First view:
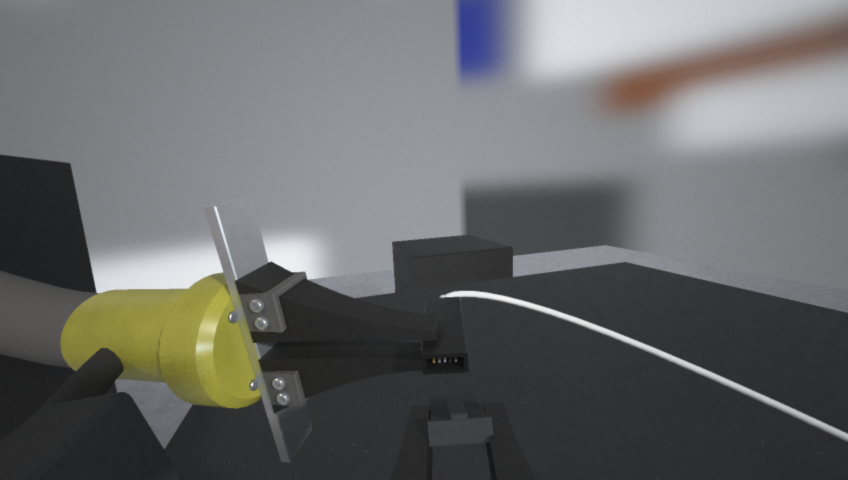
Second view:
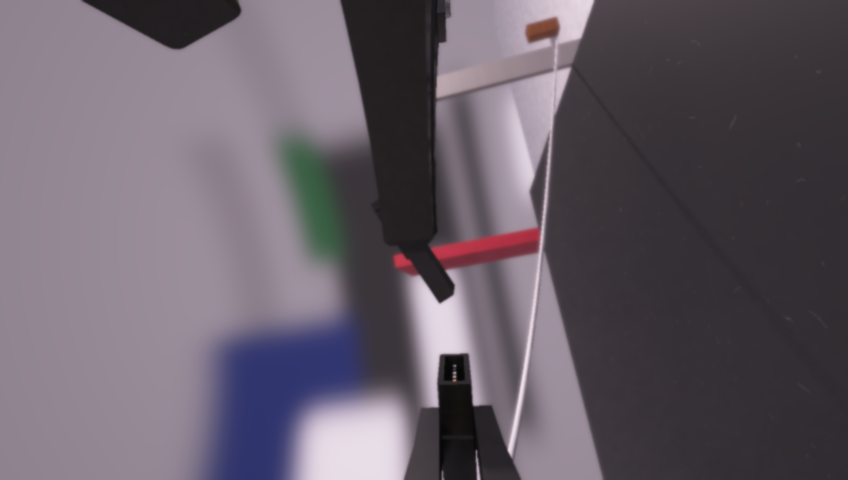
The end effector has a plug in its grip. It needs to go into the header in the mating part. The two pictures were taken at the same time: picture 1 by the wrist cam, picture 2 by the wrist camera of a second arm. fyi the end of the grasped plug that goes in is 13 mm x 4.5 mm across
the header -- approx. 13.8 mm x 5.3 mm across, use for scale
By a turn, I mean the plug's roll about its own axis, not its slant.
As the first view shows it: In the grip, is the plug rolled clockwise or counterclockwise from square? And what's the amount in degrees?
1.1° counterclockwise

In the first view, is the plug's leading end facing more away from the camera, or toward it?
Away
